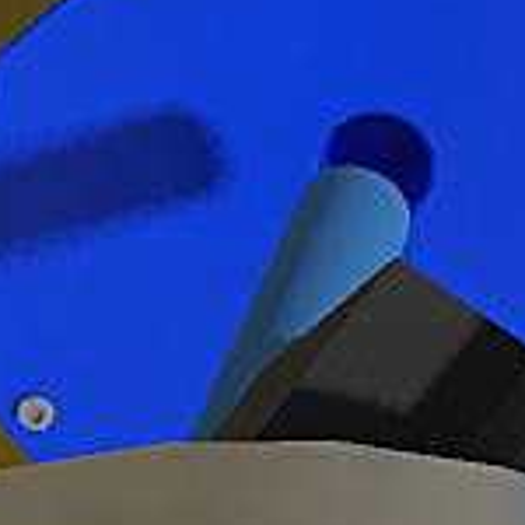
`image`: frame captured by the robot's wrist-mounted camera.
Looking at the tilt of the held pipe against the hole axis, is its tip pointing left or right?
right

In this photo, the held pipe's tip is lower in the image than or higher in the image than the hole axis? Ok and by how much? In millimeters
higher, 2 mm

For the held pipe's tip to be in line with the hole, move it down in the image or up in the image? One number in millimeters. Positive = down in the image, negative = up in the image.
2

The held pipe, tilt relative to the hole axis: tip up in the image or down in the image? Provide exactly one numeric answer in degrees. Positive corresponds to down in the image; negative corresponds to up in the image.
-17

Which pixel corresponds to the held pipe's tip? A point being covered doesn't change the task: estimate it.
[354, 214]

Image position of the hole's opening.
[374, 169]

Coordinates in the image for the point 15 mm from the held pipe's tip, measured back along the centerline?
[320, 297]

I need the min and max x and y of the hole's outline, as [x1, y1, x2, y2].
[318, 114, 430, 222]

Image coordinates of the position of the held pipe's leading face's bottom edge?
[357, 261]

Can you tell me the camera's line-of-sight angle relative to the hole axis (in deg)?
15°

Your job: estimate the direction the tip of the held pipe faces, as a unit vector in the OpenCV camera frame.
[0.26, -0.61, 0.75]

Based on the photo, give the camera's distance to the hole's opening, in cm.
20.3 cm

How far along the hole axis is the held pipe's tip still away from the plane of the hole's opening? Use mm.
Hard to tell from nearly end-on: roughly 12 to 34 mm. A side view would help.

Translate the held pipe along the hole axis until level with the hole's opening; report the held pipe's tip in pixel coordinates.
[357, 153]
